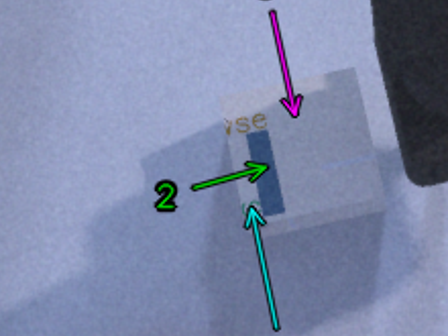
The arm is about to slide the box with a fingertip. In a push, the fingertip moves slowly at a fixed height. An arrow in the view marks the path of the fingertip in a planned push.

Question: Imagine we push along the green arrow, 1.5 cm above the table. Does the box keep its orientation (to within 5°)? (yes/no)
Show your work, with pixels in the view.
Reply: The push goes from (193, 187) to (265, 167).
In the view, it goes mostly right.
The center of mass is at (304, 154).
The push's line passes through the center of mass.
Pushing right, through the center of mass, slides it with almost no turn.
Answer: yes
